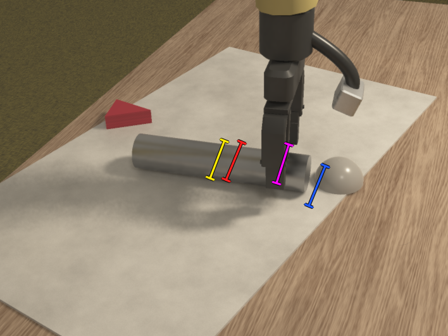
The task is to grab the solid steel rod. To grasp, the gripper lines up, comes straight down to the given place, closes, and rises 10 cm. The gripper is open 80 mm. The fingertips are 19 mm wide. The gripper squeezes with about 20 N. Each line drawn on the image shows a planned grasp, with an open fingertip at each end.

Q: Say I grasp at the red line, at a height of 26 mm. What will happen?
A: It slips out of the fingers as they lift.
